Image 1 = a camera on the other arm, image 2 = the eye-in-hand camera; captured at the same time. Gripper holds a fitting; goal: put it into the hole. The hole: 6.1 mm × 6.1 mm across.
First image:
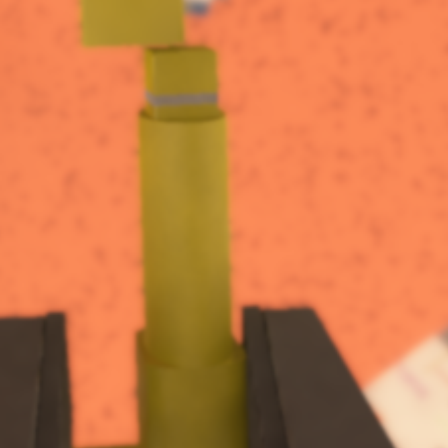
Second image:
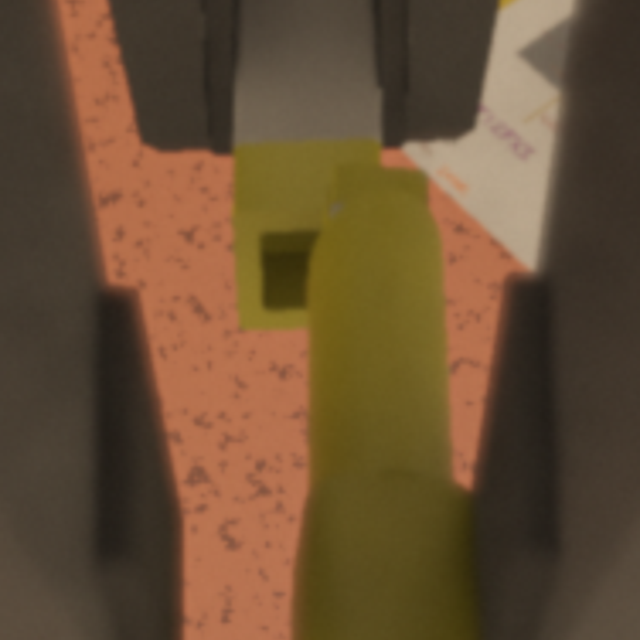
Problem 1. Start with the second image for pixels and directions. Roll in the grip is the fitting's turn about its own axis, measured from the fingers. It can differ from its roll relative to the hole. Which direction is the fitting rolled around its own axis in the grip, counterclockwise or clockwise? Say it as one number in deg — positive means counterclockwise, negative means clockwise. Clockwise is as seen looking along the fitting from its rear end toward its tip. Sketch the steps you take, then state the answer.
Across its tip, its midline runs from (326, 198) to (421, 205)
Square in the fingers, that would run from (326, 203) to (421, 200)
So it's rolled about 8° clockwise
Answer: -8
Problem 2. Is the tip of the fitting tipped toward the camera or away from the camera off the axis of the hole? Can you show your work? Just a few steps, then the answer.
If it were straight, the fitting would be seen about 37° from end-on
It's seen about 41° from end-on
Its rear end leans 41 - 37 = 4° away from the camera, so its tip points toward the camera
Answer: toward
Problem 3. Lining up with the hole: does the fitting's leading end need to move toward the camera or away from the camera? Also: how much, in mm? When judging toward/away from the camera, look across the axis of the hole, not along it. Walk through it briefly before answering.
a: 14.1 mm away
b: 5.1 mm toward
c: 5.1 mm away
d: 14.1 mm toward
The second image: tip at (373, 202), hole at (309, 270)
The first image: tip at (179, 48), hole at (133, 44)
Let g be the gap along the axis, d the offset away from the second image's camera, and s the offset to the right in the second image
s ≈ 4.0 mm
In the second image it looks -3.8 mm out along the axis: 0.63 g + 0.78 d - 0.02 s = -3.8
In the first image it looks 0.5 mm out along the axis: 1.0 g - 0.03 d = 0.5
Solving: g = 0.3 mm, d = -5.1 mm
Answer: c
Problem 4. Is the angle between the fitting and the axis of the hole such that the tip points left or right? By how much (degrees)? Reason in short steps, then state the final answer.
Tip at (373, 202)
20 mm back along its center line: (379, 455)
If it were straight, that would be at (383, 438)
The difference has a component of 3.4 px left
At about 18.48 px/mm, that's 3.4 / 18.48 = 0.2 mm
Its rear end leans asin(0.2 / 20) = 1° that way, so its tip points right
Answer: right, 1 deg
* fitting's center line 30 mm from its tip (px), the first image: (189, 384)
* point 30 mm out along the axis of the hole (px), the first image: (147, 371)
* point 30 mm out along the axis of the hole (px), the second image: (312, 639)
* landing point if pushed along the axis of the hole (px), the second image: (373, 198)
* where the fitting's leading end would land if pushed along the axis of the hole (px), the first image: (179, 44)
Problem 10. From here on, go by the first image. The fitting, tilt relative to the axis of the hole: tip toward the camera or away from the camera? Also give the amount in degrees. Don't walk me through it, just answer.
toward, 4 deg
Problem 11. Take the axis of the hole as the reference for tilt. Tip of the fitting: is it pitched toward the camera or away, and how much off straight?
Toward, 4°
